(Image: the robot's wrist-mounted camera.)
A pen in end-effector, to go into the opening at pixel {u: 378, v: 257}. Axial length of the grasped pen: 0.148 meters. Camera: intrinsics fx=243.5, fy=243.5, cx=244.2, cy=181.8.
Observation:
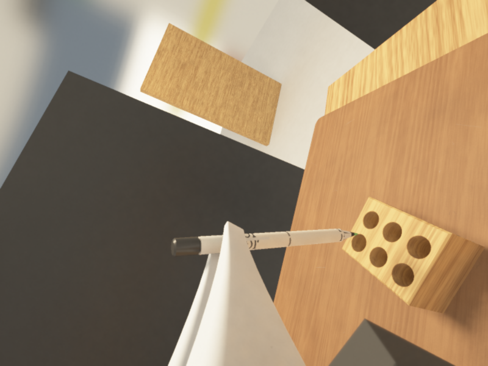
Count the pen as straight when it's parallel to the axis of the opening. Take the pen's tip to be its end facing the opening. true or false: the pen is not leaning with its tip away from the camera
false
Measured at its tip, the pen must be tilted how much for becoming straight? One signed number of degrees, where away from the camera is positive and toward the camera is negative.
-7°
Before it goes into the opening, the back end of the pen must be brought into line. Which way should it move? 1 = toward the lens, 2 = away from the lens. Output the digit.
2
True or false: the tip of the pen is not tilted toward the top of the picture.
False
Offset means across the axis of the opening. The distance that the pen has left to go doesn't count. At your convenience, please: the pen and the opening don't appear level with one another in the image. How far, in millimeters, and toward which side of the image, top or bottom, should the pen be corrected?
Toward the bottom, 13 mm
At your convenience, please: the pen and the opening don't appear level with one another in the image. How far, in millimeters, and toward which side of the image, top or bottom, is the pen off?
Toward the top, 13 mm
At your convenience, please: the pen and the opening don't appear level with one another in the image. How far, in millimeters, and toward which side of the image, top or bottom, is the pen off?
Toward the top, 13 mm
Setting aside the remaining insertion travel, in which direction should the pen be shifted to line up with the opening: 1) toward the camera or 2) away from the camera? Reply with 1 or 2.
2
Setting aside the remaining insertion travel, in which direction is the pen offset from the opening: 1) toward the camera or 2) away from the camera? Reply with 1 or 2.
1
